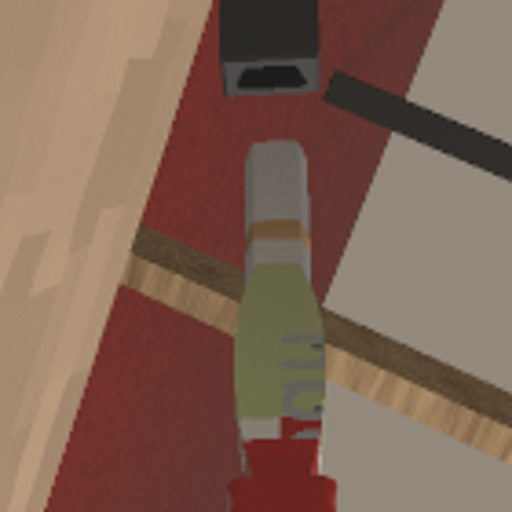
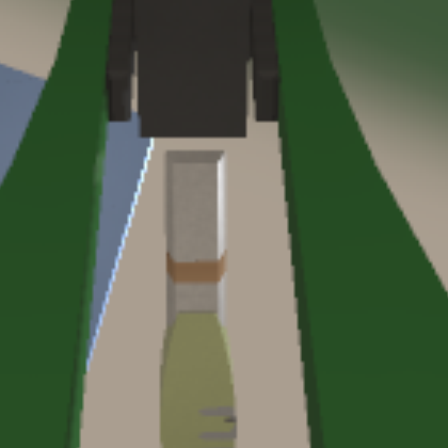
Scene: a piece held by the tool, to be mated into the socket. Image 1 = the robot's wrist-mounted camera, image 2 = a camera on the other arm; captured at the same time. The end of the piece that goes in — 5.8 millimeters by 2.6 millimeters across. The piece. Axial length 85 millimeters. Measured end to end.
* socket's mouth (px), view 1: [271, 77]
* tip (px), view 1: [275, 151]
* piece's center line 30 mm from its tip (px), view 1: [280, 400]
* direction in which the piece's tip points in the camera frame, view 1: [0.00, -0.82, 0.57]
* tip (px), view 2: [195, 156]
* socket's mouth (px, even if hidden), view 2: [192, 115]
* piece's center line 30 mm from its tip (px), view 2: [197, 422]
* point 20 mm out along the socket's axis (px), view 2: [193, 263]
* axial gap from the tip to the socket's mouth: 7 mm
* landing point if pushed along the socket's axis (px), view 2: [195, 102]
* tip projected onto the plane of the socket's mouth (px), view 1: [274, 88]
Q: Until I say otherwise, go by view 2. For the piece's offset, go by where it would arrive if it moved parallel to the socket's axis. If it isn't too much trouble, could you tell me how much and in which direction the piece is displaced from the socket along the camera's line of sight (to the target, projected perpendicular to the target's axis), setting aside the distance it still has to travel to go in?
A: 2 mm away from the camera
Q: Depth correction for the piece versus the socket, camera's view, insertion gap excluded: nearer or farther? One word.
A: nearer
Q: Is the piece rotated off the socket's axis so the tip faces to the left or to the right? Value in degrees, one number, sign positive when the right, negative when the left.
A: 0
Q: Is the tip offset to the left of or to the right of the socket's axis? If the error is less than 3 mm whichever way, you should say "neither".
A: neither
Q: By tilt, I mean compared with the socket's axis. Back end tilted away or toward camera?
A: toward
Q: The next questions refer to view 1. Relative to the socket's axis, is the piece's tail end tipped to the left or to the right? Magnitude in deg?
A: 0°
